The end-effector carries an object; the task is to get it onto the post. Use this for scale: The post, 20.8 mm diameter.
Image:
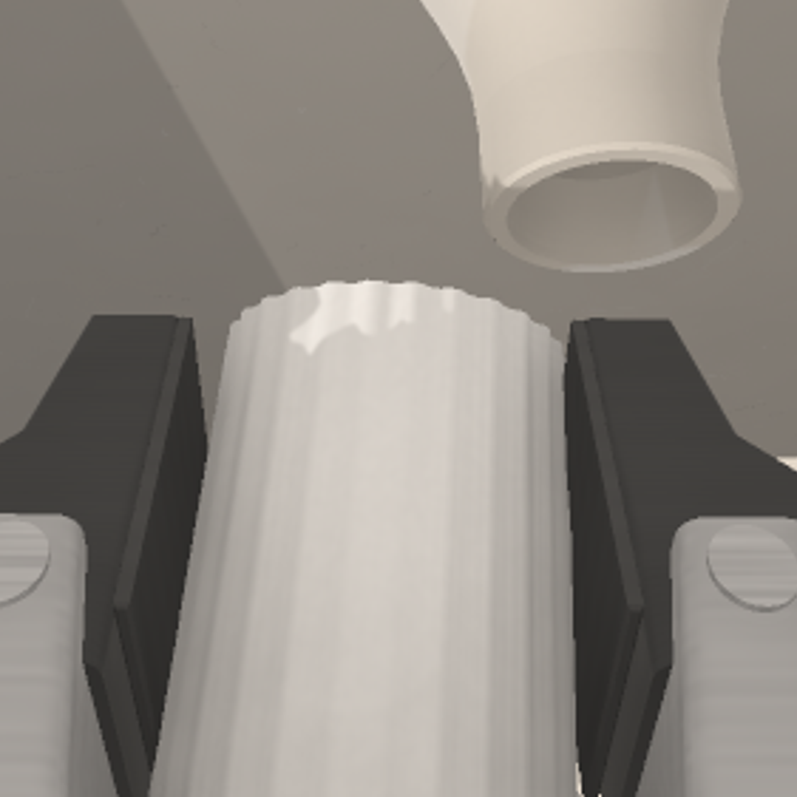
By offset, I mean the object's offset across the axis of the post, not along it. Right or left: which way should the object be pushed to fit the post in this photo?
It should be pushed to the right.
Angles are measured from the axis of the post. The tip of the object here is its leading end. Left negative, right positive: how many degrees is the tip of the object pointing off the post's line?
4°
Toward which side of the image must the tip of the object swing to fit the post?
Left
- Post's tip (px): (611, 216)
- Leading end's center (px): (396, 356)
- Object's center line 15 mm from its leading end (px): (380, 567)
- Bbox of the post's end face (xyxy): [488, 149, 736, 272]
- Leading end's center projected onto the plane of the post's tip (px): (396, 222)
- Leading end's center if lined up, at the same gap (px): (629, 351)
